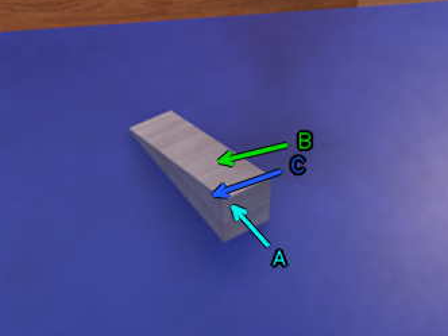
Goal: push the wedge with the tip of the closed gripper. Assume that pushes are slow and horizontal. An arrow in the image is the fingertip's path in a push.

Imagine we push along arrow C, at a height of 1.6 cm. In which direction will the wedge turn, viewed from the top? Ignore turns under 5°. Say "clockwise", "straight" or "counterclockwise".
clockwise
